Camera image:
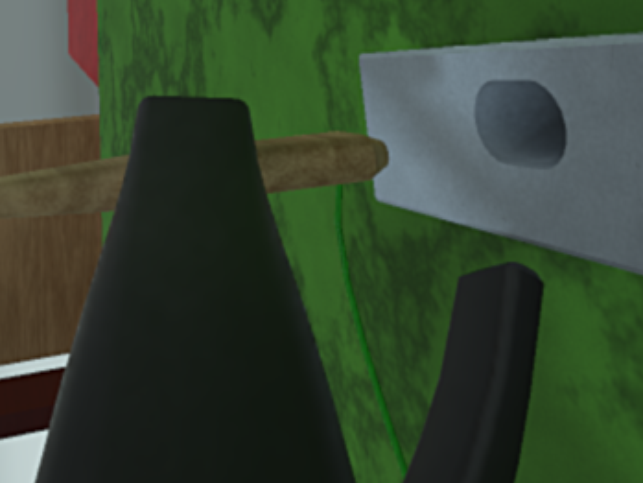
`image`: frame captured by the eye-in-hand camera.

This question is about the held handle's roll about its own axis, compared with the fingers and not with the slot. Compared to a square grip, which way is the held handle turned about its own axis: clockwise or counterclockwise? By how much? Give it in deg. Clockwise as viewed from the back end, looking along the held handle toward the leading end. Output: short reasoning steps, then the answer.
Across its leading end, its midline runs from (372, 139) to (376, 165)
Square in the fingers, that would run from (375, 140) to (373, 164)
So it's rolled about 21° counterclockwise
=> counterclockwise, 21°
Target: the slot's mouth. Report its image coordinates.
(516, 123)
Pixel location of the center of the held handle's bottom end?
(374, 152)
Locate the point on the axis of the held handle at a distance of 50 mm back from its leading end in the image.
(57, 190)
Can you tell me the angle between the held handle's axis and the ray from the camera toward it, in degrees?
61°
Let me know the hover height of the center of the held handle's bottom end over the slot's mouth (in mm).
27.5 mm
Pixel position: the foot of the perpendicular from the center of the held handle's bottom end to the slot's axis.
(372, 139)
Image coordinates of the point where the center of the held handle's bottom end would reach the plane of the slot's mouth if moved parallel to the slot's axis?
(519, 134)
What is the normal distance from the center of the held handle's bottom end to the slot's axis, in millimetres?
1.9 mm
